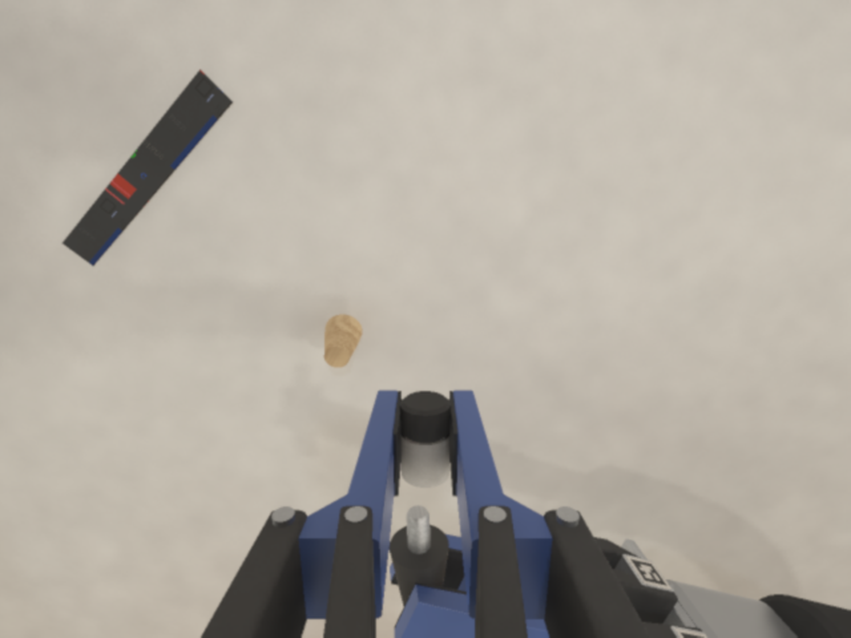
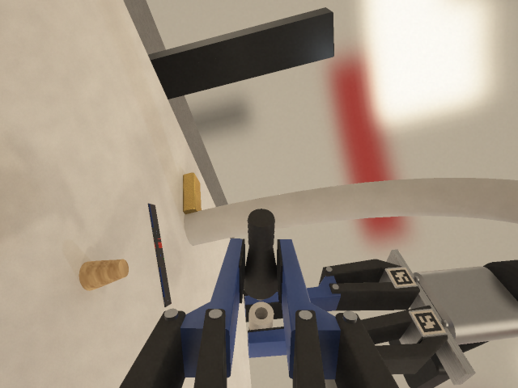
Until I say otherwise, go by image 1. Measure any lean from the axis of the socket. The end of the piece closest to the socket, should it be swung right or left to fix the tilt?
It should be swung right.
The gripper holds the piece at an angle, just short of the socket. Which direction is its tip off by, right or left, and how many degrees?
Left, 2 degrees
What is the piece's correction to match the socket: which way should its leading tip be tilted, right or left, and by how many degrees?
Right, 2 degrees
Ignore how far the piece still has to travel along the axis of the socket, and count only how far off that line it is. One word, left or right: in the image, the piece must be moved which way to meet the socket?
right
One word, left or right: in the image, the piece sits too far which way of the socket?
left
